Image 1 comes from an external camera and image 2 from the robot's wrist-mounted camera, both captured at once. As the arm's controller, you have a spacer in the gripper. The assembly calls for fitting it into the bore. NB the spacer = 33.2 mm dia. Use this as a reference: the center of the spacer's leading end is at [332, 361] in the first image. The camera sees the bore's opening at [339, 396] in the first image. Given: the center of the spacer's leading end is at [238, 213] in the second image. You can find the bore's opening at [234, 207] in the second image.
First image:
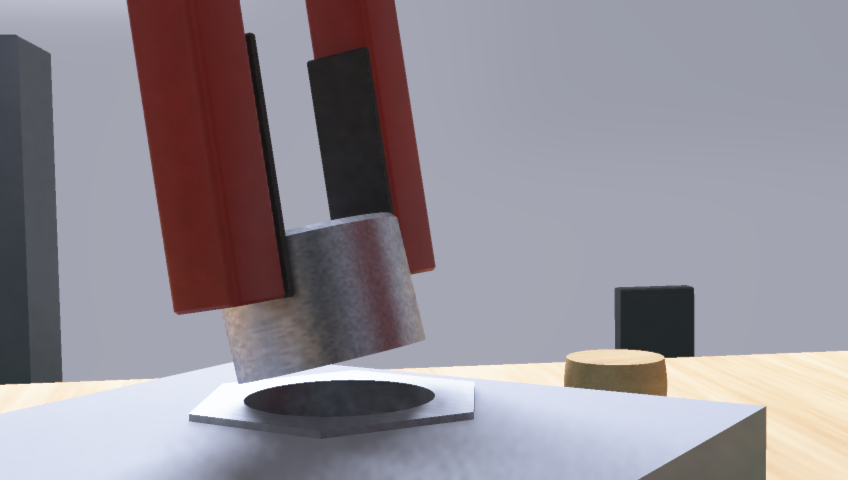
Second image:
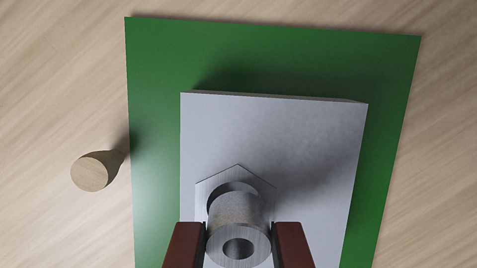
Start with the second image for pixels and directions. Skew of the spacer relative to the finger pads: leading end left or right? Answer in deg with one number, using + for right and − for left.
0
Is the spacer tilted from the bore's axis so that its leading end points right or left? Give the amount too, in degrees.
0°
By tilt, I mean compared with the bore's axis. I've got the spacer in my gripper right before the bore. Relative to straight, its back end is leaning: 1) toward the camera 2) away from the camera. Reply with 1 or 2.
2
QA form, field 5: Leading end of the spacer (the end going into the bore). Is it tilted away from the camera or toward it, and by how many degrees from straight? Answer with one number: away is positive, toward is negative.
-14°
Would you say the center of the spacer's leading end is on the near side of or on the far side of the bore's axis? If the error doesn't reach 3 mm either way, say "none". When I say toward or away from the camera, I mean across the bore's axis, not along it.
none
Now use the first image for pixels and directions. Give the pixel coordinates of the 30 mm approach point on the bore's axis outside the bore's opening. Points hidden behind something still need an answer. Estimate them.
[336, 225]
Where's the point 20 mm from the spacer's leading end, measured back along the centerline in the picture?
[306, 248]
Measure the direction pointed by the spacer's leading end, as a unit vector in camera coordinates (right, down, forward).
[0.23, 0.97, -0.05]
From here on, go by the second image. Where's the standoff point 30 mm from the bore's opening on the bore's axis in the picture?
[233, 241]
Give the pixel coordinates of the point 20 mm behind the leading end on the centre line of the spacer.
[238, 244]
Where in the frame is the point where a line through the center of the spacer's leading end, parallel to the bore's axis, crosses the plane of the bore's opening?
[238, 207]
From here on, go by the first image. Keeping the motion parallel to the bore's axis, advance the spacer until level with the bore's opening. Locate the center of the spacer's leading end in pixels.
[333, 399]
